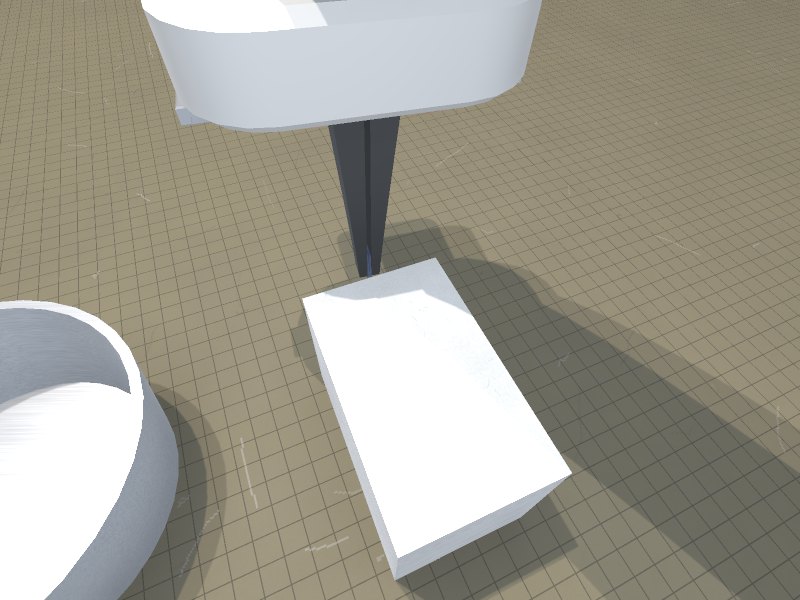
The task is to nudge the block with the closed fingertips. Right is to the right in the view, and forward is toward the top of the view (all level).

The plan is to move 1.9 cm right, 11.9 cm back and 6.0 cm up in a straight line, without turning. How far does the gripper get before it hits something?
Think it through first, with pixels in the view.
Path of the gripper's tip: (367, 270) to (419, 499)
Height above the table: 2.0 cm to 8.0 cm
After 3.4 cm, a finger hits the block at (393, 271).
Answer: About 3.4 cm
